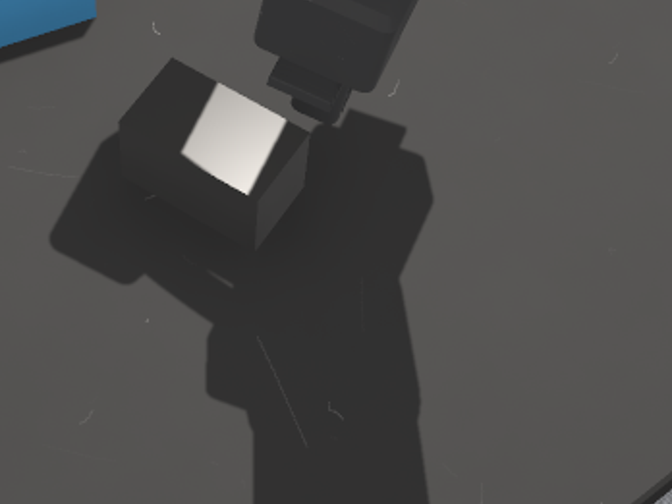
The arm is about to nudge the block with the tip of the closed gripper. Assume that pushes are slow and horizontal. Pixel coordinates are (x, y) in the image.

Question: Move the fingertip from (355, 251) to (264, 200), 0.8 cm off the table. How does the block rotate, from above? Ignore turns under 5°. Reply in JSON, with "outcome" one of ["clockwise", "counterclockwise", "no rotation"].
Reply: {"outcome": "no rotation"}
